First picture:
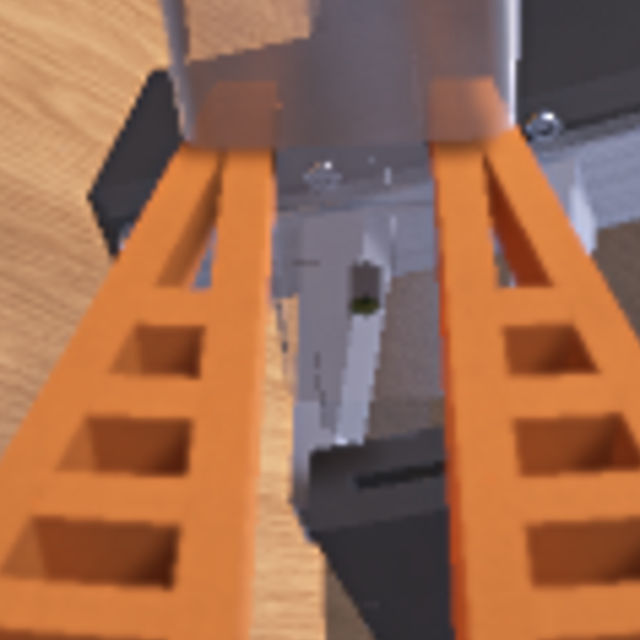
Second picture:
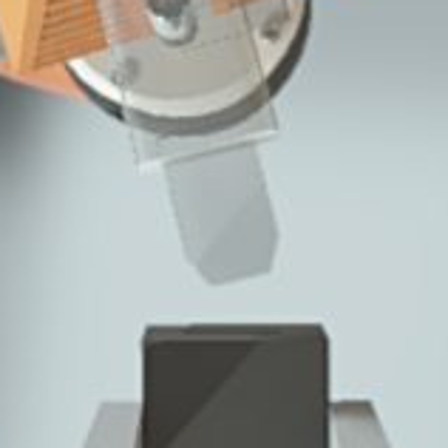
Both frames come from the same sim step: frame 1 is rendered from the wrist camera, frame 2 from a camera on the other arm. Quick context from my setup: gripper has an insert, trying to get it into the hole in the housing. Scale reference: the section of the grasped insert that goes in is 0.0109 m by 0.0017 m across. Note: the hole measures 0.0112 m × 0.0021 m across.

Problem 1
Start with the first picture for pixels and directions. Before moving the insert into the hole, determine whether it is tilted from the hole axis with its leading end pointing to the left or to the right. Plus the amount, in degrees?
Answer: 9.5 deg left

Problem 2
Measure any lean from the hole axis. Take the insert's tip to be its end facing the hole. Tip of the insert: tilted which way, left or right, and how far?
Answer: 9.5° to the left

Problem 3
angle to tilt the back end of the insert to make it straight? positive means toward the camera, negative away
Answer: -14.3°

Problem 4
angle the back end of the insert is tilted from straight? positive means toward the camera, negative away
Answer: +14.3°

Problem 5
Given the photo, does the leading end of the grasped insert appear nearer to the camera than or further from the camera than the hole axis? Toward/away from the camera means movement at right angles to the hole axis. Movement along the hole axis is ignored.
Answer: Further
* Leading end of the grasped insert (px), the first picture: [379, 435]
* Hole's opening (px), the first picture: [403, 474]
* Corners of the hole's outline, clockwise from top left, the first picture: [351, 476], [454, 457], [455, 471], [351, 490]
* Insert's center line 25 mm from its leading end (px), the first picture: [368, 314]
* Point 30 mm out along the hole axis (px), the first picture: [317, 299]
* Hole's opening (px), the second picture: [234, 331]
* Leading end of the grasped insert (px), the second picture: [241, 280]
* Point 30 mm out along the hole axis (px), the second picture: [231, 71]
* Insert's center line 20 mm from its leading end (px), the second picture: [199, 113]
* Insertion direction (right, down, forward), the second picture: [0.01, 1.00, 0.01]
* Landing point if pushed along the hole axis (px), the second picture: [241, 333]
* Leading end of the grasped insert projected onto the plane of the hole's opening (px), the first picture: [395, 467]

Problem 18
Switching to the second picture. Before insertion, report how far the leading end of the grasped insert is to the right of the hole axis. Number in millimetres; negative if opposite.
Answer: 0.8
